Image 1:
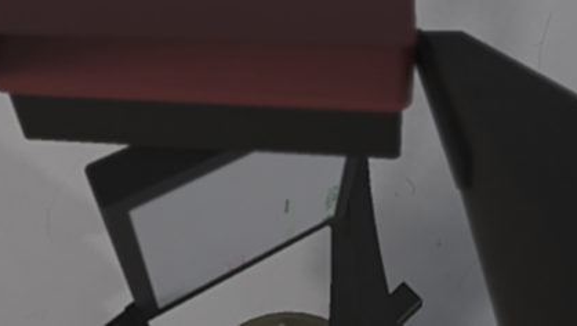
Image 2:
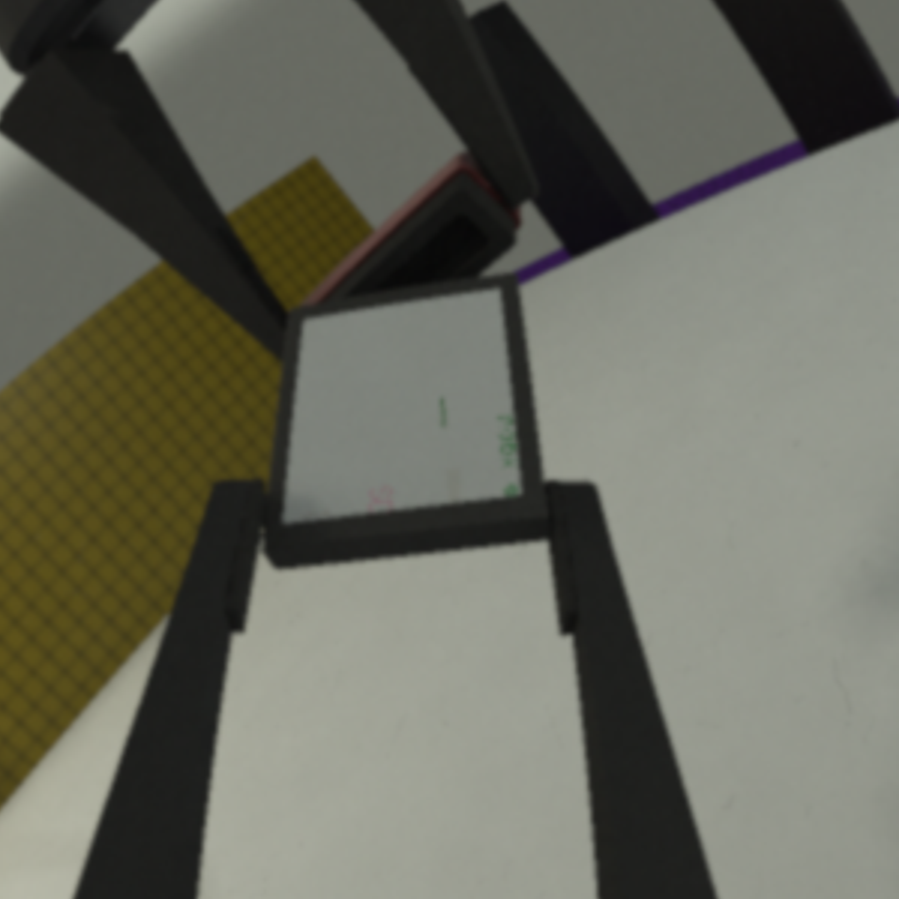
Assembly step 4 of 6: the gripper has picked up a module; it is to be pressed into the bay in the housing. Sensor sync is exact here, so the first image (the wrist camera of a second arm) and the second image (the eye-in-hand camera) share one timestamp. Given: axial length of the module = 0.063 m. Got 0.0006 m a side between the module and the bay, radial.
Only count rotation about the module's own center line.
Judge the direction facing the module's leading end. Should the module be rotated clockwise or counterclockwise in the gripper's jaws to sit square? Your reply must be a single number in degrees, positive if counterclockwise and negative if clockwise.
11

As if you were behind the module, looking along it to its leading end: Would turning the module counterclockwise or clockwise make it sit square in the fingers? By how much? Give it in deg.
clockwise, 11 degrees

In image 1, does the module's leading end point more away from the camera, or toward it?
toward

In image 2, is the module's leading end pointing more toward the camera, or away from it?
away
